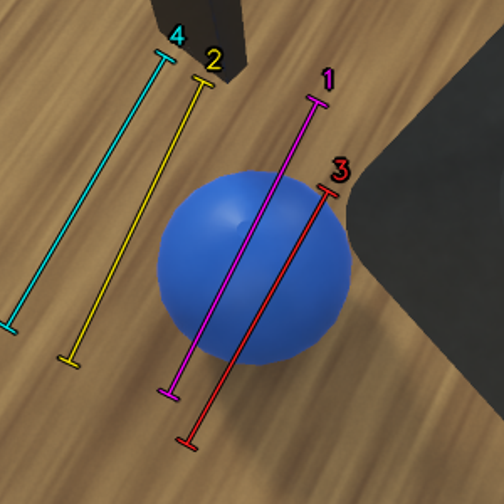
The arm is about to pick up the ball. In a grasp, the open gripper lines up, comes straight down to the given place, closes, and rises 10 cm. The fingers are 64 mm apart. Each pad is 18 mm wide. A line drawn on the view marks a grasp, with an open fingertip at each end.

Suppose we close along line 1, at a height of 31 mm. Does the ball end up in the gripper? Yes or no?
No
